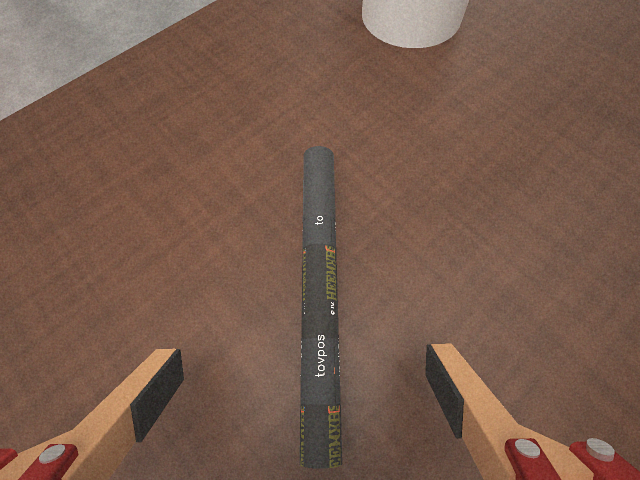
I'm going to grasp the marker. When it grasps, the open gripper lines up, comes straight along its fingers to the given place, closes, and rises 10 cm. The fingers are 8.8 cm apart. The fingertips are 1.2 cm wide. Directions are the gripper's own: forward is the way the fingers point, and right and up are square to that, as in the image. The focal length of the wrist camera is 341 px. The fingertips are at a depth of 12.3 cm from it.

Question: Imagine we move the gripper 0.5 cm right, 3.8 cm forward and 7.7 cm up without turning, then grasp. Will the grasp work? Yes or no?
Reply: No

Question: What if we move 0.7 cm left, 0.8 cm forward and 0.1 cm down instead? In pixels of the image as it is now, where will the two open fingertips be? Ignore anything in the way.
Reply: [173, 356] and [401, 352]

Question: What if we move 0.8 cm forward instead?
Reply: [191, 351] and [419, 347]

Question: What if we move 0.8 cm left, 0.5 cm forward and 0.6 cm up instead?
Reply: [165, 341] and [400, 336]

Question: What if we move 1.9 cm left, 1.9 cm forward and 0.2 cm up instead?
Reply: [156, 335] and [367, 331]
